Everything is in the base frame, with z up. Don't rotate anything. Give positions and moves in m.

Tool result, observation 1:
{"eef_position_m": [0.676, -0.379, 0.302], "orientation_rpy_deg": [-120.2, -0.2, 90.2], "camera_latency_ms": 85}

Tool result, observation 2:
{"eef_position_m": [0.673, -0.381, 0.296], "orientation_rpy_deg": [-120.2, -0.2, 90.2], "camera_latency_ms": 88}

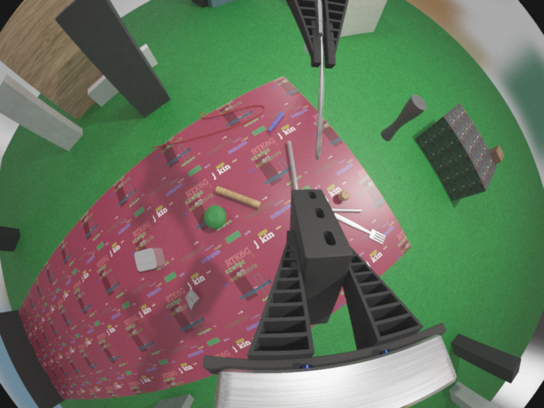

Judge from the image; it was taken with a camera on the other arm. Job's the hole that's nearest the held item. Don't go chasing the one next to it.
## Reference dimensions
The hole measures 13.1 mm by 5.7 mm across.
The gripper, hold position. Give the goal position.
[0.673, -0.381, 0.296]
